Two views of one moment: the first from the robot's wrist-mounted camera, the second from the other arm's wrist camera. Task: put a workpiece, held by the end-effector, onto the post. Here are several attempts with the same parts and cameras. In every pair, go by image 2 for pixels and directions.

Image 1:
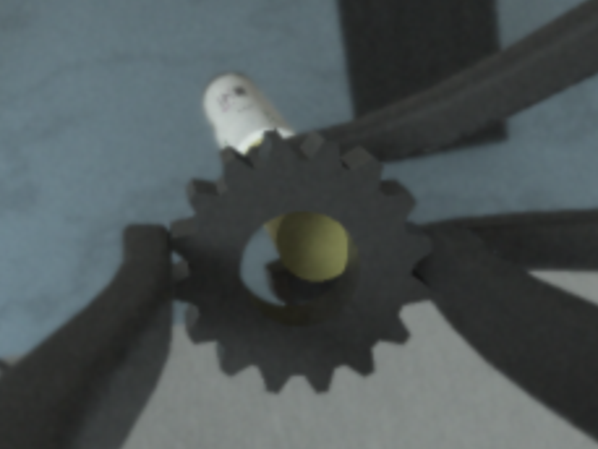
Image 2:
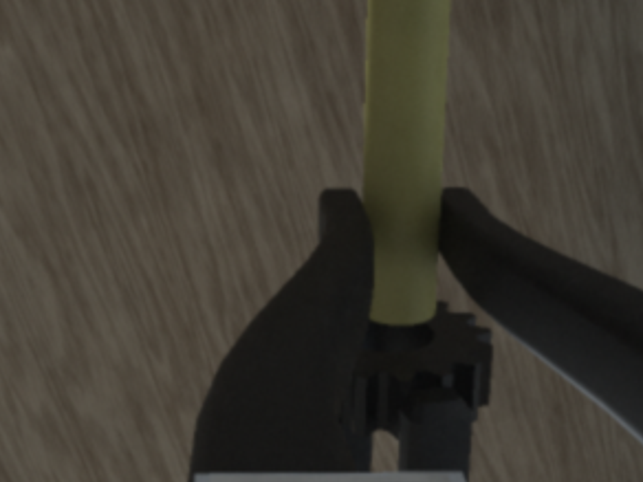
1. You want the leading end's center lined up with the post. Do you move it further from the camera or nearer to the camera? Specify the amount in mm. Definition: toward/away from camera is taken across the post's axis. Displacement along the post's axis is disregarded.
4.0 mm nearer

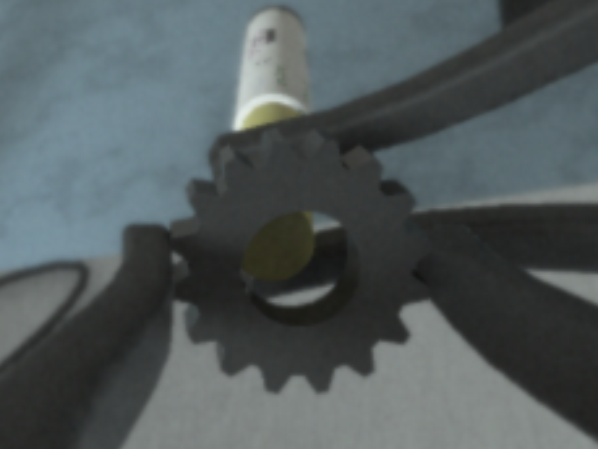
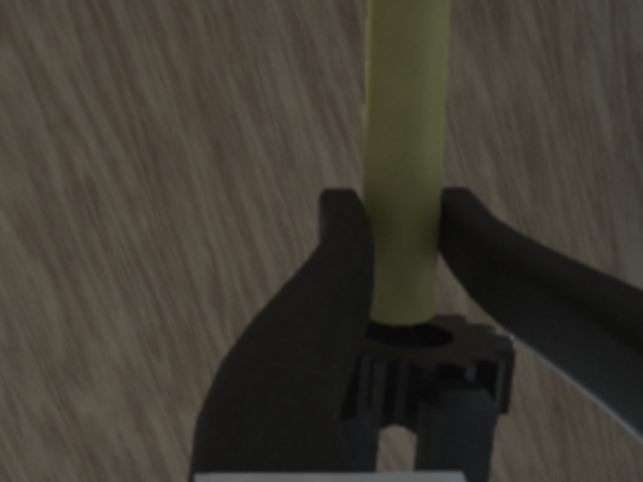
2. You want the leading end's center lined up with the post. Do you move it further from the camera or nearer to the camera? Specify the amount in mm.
2.3 mm further

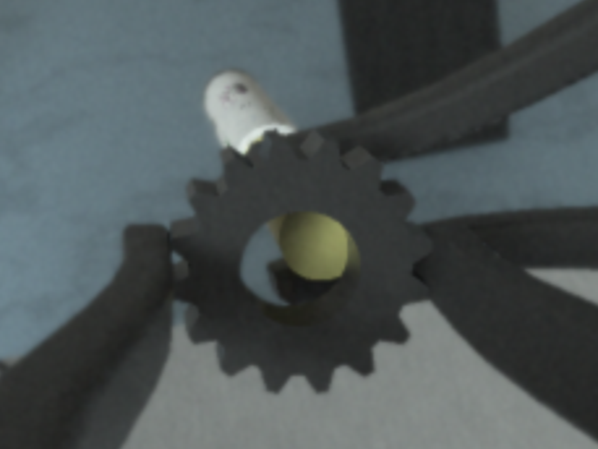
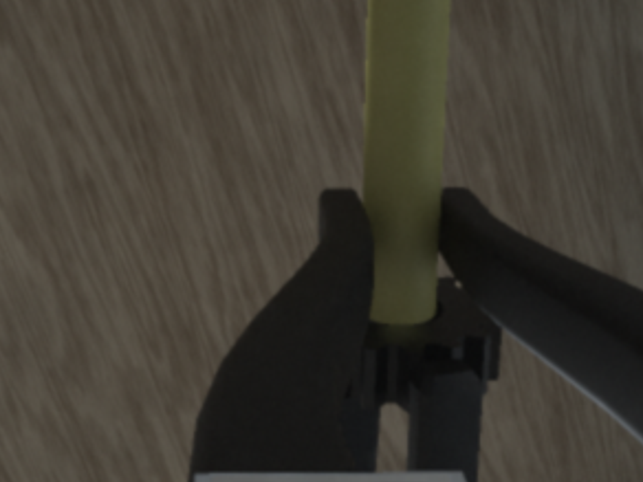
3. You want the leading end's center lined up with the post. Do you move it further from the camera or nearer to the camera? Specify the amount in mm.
4.3 mm nearer
